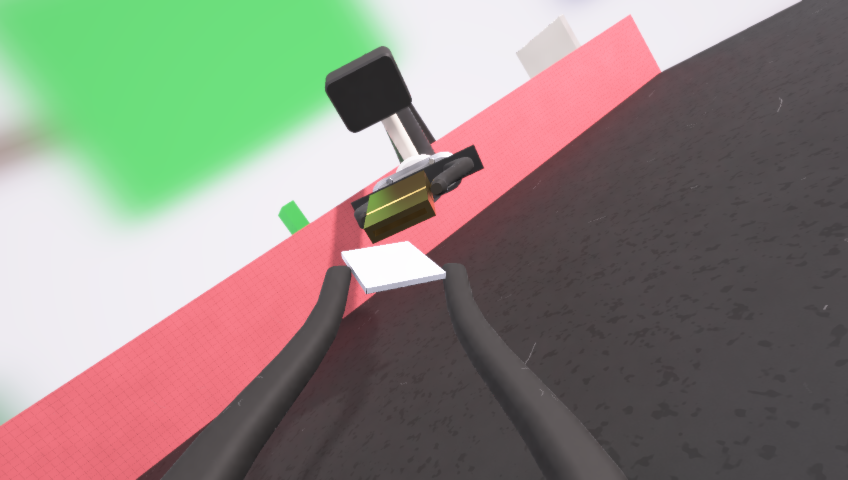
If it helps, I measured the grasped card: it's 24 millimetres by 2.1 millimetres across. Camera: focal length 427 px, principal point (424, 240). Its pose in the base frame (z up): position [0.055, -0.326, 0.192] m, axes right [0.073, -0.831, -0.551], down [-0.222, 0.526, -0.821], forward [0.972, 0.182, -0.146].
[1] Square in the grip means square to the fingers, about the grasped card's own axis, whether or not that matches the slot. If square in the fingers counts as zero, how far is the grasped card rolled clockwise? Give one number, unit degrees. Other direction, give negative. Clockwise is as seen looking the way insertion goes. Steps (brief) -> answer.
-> Across its leading end, its midline runs from (341, 254) to (407, 243)
Square in the fingers, that would run from (341, 253) to (407, 244)
So it's rolled about 2° anticlockwise
Final answer: -2
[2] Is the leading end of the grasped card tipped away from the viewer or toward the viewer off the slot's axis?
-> away
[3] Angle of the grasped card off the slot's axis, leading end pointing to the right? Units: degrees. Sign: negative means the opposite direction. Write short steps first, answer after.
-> Leading end at (375, 249)
30 mm back along its center line: (404, 280)
If it were straight, that would be at (369, 299)
The difference has a component of 33.9 px to the right
At about 3.5 px/mm, that's 33.9 / 3.5 = 9.7 mm
Its tail end leans asin(9.7 / 30) = 19° that way, so its leading end points to the left
Final answer: -19
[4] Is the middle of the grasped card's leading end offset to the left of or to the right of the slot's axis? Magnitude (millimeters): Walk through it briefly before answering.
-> Leading end at (375, 249), slot at (399, 222)
Gap along the axis ≈ 31.6 mm
Pushed straight in, it lands at (379, 212)
Its miss has a component of 20.5 px to the left
Scale that way ≈ 2.41 px/mm
Offset = 20.5 / 2.41 = 8.5 mm
Final answer: left, 8.5 mm
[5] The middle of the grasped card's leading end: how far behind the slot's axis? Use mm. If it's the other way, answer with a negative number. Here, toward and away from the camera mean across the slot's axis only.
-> -3.7
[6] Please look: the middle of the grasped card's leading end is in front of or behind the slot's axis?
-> in front
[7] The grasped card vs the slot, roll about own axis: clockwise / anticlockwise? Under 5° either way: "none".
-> clockwise
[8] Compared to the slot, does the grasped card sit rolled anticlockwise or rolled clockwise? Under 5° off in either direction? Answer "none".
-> clockwise
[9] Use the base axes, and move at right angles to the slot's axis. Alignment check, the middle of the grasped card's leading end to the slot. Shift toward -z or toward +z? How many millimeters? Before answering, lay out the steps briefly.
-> Move to the right ≈ 8.5 mm, along [0.14, -0.78, -0.61]
Move away from the viewer ≈ 3.7 mm, along [0.24, 0.63, -0.74]
z: 8.5 × -0.61 + 3.7 × -0.74 = -7.9 mm
Final answer: -z, 7.9 mm
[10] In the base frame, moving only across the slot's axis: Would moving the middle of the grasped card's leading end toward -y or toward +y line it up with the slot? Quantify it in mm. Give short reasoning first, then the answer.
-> Move to the right ≈ 8.5 mm, along [0.14, -0.78, -0.61]
Move away from the viewer ≈ 3.7 mm, along [0.24, 0.63, -0.74]
y: 8.5 × -0.78 + 3.7 × 0.63 = -4.3 mm
Final answer: -y, 4.3 mm
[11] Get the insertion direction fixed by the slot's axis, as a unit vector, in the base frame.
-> [0.96, -0.04, 0.27]
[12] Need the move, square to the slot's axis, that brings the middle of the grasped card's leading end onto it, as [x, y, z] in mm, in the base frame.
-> [2.1, -4.3, -8.0]
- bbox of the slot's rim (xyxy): [372, 207, 427, 236]
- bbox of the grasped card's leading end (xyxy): [341, 241, 407, 257]
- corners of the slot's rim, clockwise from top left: (372, 231), (424, 207), (427, 212), (375, 236)
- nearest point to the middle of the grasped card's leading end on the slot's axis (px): (399, 259)
